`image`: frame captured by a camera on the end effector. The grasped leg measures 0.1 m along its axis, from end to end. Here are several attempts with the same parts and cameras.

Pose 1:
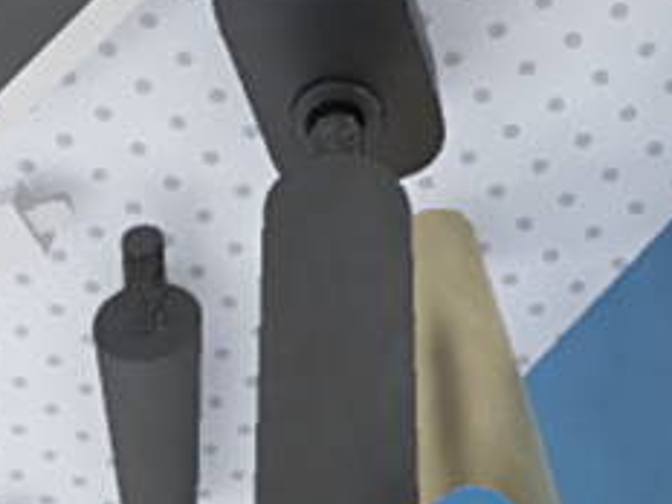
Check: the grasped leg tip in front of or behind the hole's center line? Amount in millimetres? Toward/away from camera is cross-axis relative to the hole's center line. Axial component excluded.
0 mm
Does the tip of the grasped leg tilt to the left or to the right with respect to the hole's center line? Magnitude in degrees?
0°
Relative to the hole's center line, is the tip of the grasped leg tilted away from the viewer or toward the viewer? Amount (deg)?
0°
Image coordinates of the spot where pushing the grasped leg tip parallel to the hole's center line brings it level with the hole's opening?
(337, 126)

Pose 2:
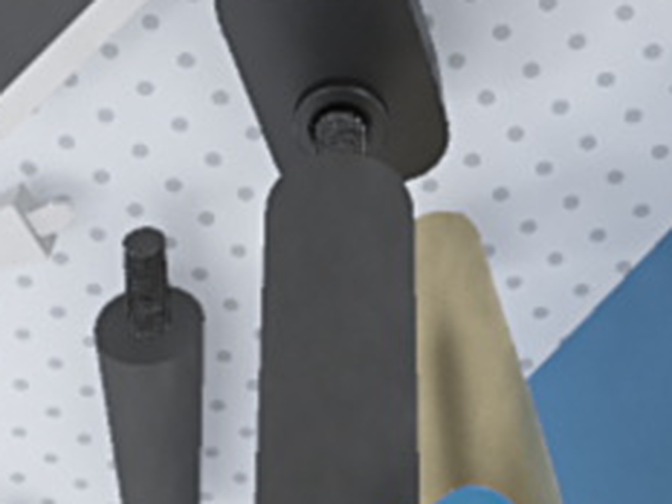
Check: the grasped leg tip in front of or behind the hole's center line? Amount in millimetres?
0 mm
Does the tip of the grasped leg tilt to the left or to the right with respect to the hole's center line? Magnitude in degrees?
0°
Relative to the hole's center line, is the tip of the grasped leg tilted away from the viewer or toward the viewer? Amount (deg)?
0°
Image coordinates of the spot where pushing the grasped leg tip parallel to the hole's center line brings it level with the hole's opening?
(340, 128)

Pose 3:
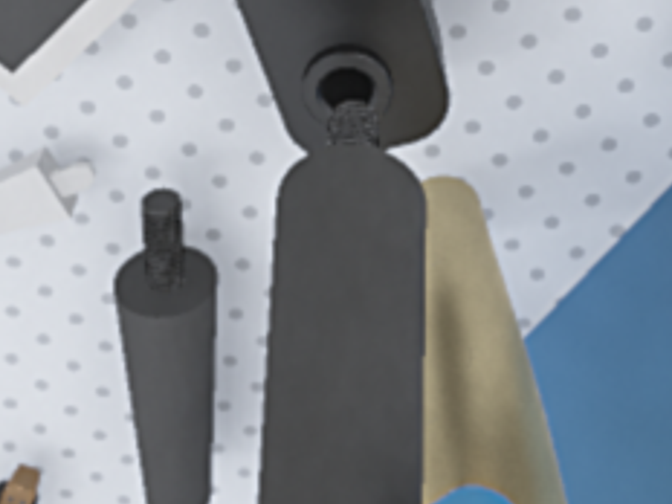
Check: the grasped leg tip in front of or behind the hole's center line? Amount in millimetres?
3 mm in front
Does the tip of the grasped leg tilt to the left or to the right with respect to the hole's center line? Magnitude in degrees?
1° right
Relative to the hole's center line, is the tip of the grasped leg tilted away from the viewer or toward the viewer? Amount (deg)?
1° toward
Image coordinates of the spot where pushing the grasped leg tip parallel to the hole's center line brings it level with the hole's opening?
(354, 79)

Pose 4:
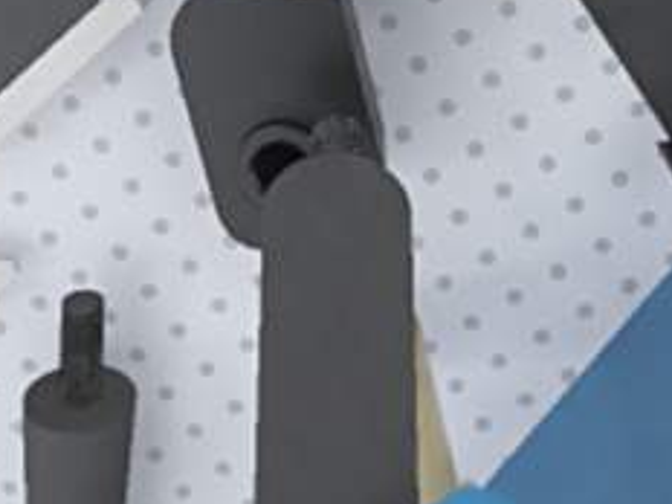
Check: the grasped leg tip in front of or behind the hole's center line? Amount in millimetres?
12 mm in front
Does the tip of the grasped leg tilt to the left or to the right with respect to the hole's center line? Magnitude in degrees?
4° left
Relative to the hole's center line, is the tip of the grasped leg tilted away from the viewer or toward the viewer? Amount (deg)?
12° toward
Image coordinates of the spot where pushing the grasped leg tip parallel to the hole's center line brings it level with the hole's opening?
(338, 123)

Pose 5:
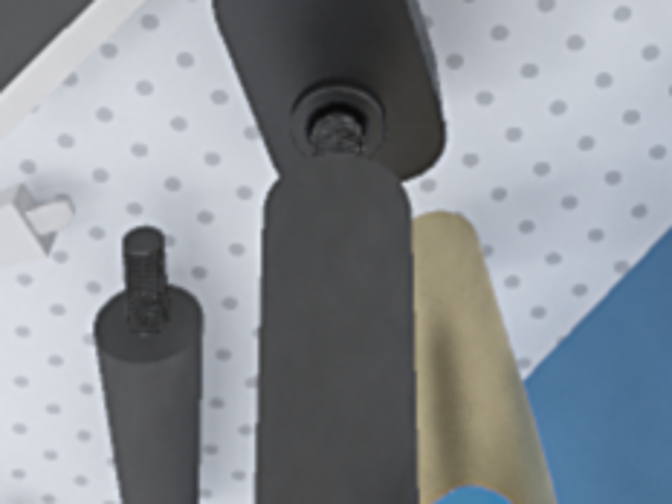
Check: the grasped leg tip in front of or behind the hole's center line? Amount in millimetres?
0 mm
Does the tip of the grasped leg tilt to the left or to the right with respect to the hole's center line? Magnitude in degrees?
0°
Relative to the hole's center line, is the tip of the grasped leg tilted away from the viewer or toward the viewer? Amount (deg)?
0°
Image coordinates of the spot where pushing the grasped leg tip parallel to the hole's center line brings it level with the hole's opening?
(337, 128)

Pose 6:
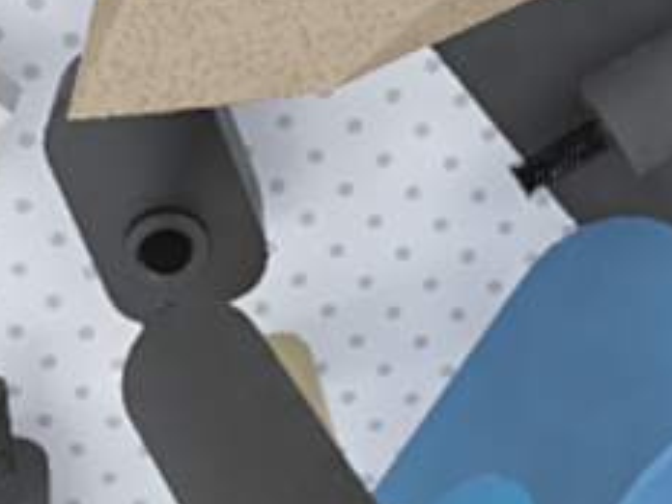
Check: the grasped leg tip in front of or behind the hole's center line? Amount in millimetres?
3 mm behind
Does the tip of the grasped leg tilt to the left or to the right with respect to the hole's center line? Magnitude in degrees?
13° left
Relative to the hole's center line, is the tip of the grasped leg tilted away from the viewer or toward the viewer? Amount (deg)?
16° away
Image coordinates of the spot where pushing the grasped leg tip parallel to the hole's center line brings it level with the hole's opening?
(169, 268)

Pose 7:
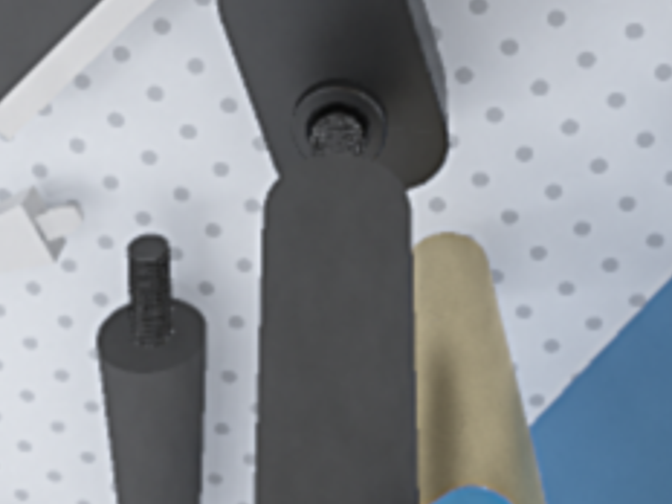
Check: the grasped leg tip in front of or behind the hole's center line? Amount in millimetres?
0 mm
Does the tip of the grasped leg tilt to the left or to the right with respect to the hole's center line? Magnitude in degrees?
4° left
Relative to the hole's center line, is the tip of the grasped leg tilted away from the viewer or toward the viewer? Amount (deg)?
3° toward
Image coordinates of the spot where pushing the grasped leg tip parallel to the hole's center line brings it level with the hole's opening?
(338, 130)

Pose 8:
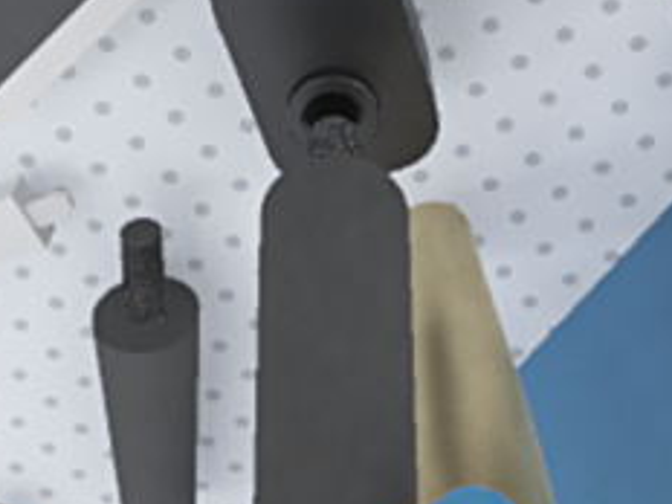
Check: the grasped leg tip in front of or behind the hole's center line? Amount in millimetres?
0 mm
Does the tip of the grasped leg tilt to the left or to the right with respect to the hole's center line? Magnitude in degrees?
0°
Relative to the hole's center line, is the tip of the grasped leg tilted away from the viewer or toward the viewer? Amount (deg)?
0°
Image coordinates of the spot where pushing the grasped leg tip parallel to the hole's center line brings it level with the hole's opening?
(334, 118)
